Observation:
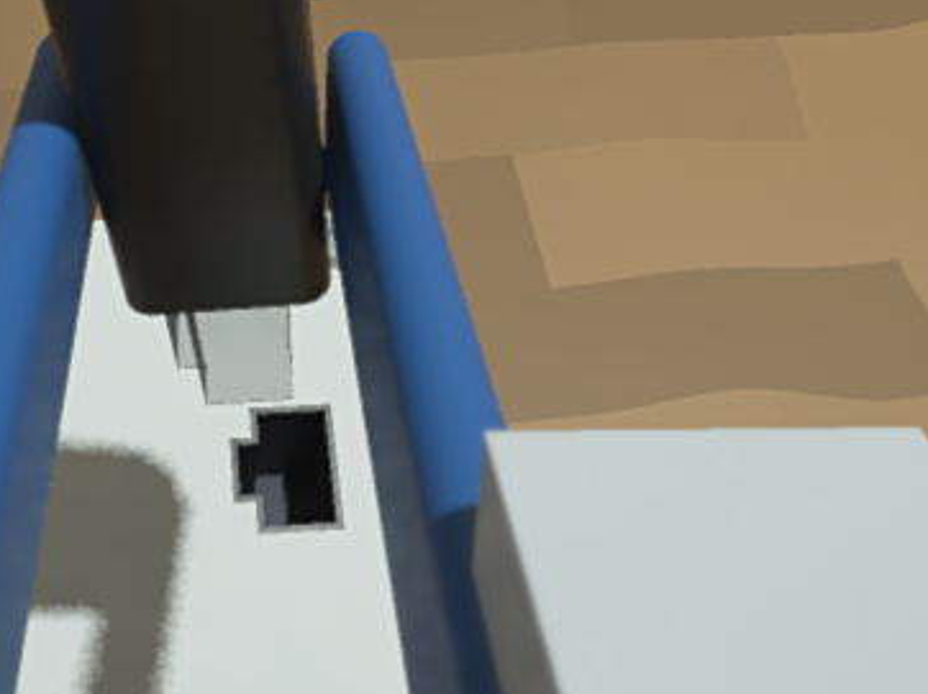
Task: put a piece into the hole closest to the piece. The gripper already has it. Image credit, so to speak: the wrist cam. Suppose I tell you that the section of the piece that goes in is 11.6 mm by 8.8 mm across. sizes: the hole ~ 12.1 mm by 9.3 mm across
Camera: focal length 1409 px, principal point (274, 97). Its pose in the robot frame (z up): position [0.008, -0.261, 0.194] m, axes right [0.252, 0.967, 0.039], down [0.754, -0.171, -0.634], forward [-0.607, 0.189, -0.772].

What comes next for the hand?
Swing the piece's tail end 7 deg right and 3 deg towards the camera, pivoting on its lower end. Roll it 3 deg counterclockwise, as seen from its tail end. Shift the piece 5 mm right and 6 mm away from the camera. Then guide it straight in.
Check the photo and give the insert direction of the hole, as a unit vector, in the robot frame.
[0.00, 0.00, -1.00]
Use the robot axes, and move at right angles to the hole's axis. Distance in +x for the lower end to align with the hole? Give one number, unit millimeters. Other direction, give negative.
-4
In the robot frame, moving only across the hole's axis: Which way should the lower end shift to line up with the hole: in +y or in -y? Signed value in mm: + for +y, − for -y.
7
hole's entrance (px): (295, 467)
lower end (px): (248, 338)
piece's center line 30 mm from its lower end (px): (202, 72)
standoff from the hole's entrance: 36 mm
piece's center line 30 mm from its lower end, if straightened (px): (261, 94)
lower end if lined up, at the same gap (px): (318, 275)
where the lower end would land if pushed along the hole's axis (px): (239, 523)
